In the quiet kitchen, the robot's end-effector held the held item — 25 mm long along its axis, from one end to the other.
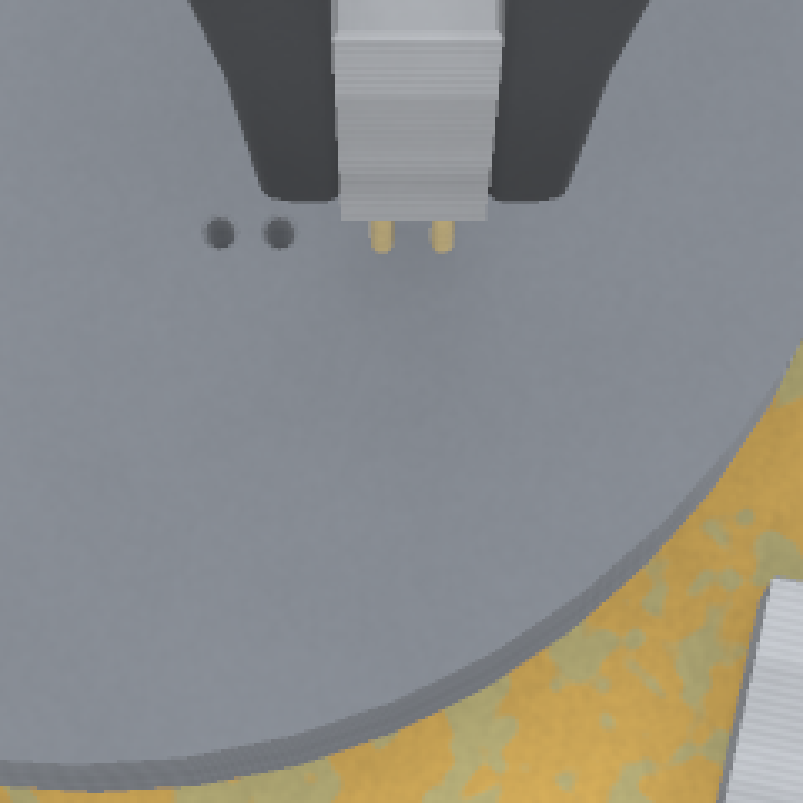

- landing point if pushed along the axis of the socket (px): (412, 242)
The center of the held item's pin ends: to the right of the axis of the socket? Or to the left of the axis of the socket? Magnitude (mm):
right, 9.5 mm
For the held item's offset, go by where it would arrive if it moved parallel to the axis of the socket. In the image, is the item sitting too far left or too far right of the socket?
Right
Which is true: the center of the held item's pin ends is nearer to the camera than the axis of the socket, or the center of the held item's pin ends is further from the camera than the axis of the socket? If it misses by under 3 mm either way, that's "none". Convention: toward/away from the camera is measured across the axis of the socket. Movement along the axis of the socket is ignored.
none
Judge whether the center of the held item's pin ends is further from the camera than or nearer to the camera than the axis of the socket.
nearer
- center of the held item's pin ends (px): (412, 241)
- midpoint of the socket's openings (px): (249, 231)
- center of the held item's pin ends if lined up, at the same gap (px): (249, 230)
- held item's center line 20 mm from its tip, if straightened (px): (416, 48)
